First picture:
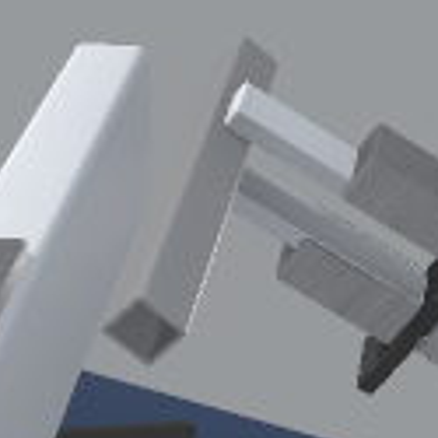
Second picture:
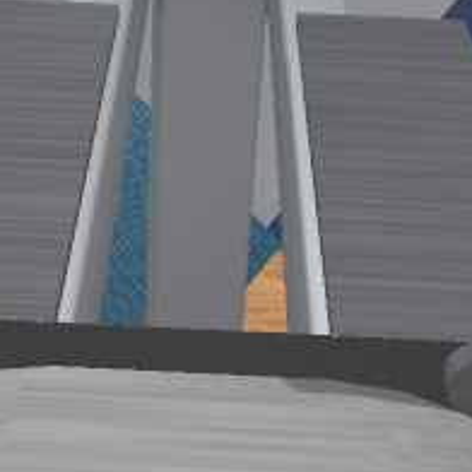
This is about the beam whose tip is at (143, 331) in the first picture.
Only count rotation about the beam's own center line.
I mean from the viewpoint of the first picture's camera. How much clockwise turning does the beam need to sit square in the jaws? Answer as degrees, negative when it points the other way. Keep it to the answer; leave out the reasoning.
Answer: -9
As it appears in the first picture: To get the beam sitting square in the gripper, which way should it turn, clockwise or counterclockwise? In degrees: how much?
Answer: counterclockwise, 9 deg
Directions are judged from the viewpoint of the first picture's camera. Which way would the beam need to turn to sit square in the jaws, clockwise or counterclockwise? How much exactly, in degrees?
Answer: counterclockwise, 9 deg
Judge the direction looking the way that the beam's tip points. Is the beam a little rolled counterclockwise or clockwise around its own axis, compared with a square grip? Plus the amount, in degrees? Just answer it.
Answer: counterclockwise, 9 deg
